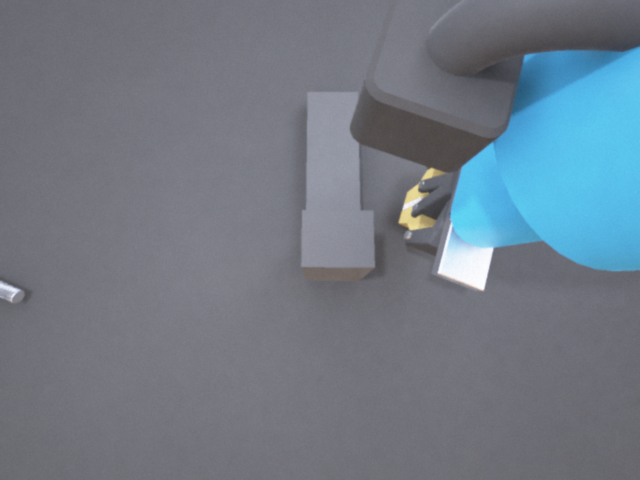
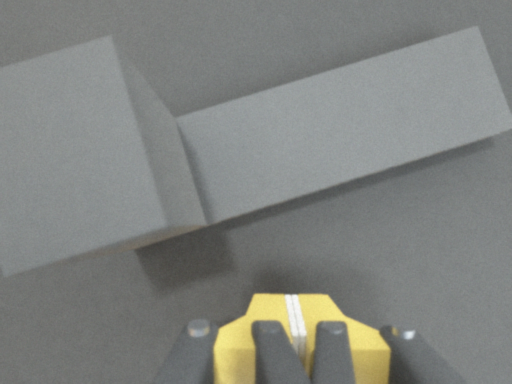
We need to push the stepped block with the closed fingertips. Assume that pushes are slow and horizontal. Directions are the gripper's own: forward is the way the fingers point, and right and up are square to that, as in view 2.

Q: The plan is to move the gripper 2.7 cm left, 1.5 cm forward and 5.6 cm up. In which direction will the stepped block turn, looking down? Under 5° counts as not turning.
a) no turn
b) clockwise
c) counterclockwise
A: b

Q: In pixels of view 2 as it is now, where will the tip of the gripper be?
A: [198, 120]

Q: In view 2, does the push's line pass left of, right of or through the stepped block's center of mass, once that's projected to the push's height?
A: Left of it
